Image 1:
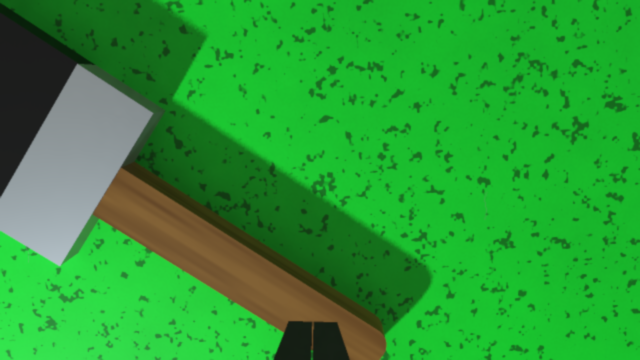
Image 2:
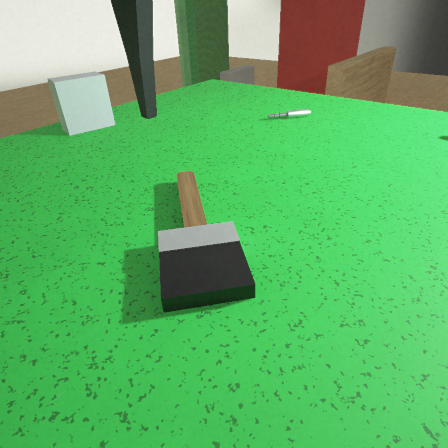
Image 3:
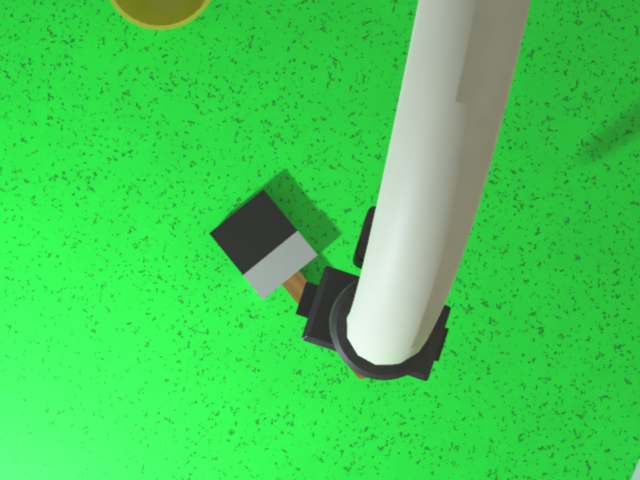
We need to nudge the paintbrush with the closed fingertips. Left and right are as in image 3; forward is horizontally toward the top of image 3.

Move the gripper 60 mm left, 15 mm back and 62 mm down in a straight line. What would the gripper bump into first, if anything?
Nothing
